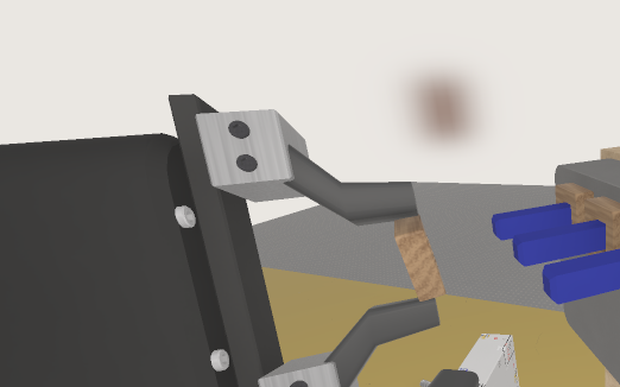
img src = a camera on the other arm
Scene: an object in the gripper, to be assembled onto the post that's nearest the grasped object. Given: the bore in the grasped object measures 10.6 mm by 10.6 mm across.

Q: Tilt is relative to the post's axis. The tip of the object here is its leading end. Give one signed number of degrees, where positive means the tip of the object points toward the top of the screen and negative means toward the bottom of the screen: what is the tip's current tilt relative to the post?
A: 6
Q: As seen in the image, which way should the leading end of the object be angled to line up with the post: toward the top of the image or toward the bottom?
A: bottom
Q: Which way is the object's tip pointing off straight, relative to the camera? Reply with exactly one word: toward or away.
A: toward
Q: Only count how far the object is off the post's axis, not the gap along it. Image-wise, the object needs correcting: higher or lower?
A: Lower
